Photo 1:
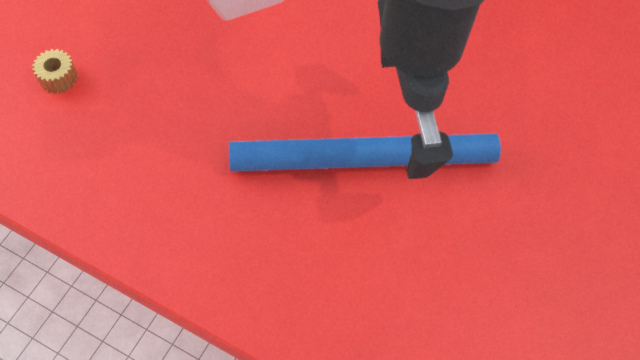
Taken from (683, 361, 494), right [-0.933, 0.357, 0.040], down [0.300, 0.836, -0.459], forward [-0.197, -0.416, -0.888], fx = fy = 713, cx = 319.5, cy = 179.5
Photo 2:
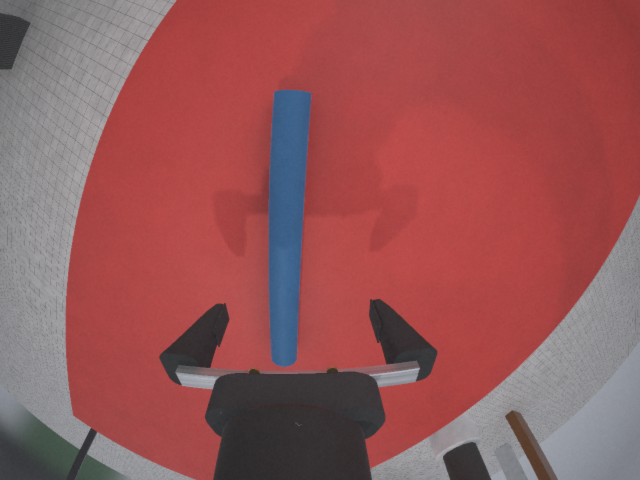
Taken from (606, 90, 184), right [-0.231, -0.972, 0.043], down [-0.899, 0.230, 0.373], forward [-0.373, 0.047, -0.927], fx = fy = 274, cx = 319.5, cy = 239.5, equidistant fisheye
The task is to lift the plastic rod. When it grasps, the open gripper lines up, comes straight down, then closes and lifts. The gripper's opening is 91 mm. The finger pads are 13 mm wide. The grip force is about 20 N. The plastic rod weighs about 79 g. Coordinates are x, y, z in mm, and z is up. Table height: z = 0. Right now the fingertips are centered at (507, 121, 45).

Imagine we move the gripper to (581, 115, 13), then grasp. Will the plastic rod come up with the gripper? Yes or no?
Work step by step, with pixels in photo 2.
Open fingertips: (210, 188) and (349, 181)
Their height above the table: 13 mm
Way in: clear.
The fingers overlap it by 11 mm from their tips.
Width at the pads: 23 mm
Once gripped, the pads press on it about 10° from head-on.
Weight: about 79 g
Center of mass: (284, 250), 47 mm horizontally from the middle of where it's gripped
The pads can hold that.
Answer: Yes

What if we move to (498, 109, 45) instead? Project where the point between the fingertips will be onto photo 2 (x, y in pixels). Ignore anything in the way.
(320, 318)

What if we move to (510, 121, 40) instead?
(296, 302)

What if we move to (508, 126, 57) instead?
(288, 324)

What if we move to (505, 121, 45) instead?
(298, 313)
